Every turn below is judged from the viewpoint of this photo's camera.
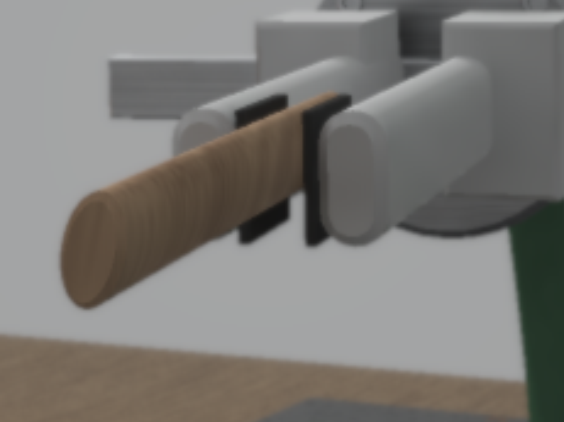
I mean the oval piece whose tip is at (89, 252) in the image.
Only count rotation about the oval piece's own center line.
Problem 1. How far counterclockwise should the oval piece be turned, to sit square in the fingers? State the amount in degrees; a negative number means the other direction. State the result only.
13
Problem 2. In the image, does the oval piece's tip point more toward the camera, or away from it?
toward
